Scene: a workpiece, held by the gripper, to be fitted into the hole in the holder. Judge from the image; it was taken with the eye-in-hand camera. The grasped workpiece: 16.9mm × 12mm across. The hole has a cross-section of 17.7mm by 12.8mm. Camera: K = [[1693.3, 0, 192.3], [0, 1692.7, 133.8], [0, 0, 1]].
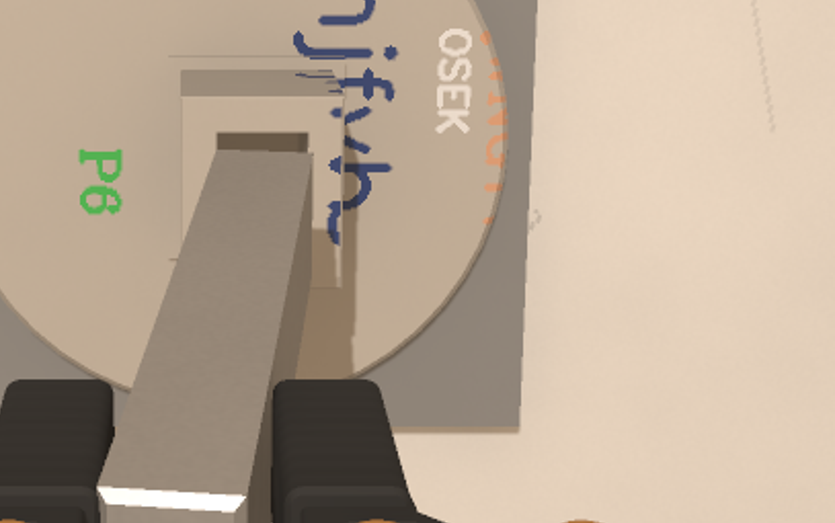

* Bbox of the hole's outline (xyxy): [215, 132, 308, 255]
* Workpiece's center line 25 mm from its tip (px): [244, 294]
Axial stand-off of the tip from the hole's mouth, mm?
Can't tell exactly when looking along the axis: roughly 18 to 42 mm. A side view would settle it.
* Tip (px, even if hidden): [265, 211]
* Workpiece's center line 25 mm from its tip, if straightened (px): [274, 267]
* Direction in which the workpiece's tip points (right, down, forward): [0.13, -0.33, 0.94]
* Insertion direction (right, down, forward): [0.00, -0.20, 0.98]
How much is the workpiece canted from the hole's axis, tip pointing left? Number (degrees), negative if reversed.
-8
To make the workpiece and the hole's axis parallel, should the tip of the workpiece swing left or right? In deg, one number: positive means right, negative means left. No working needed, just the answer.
-8
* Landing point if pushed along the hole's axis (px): [257, 169]
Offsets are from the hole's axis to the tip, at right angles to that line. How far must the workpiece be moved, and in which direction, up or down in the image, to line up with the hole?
4 mm down
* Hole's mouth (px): [261, 194]
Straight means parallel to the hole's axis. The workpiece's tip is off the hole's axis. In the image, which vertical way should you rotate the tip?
Down
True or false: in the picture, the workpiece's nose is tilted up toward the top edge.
True
